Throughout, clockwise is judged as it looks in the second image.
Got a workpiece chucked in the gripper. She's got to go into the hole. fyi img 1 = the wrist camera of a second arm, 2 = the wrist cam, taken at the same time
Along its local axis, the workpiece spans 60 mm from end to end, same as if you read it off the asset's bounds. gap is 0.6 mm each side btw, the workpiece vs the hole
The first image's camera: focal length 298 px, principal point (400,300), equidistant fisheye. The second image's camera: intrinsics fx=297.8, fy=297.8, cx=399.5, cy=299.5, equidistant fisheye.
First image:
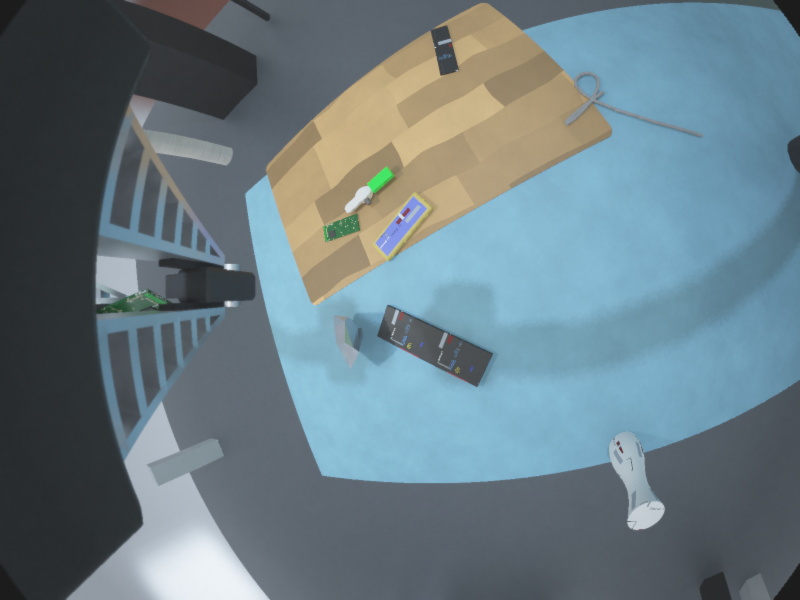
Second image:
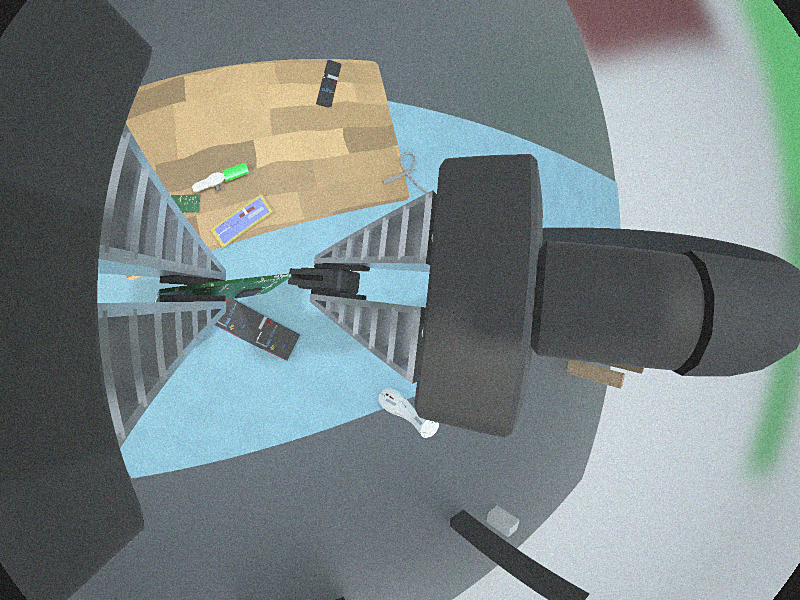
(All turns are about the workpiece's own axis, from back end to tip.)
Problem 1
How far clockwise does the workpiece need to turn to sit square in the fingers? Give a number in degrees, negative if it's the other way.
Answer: 17
